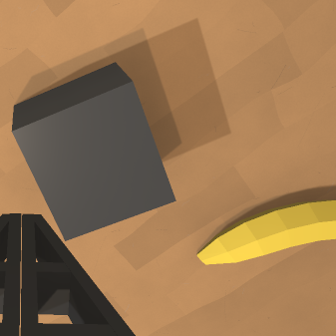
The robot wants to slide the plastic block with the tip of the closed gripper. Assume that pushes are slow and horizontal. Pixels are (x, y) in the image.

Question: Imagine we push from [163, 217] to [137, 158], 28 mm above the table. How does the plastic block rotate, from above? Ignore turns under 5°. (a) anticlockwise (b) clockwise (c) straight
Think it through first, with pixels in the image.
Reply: In the image, it goes mostly up.
The center of mass is at [90, 150]. Projected to the push's height, it's at [92, 155].
The push's line passes right of the center of mass.
Pushing up, right of the center of mass, turns it counterclockwise.
Answer: a
